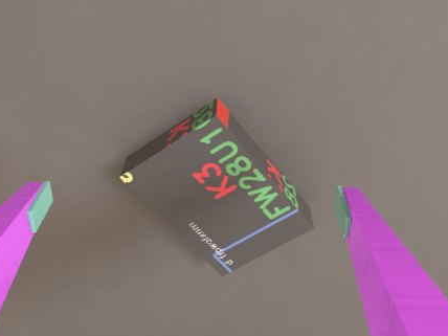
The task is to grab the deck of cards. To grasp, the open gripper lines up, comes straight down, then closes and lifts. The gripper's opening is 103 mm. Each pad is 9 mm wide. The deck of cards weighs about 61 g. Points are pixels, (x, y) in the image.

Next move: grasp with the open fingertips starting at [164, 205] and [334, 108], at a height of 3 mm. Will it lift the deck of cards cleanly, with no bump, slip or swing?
Yes
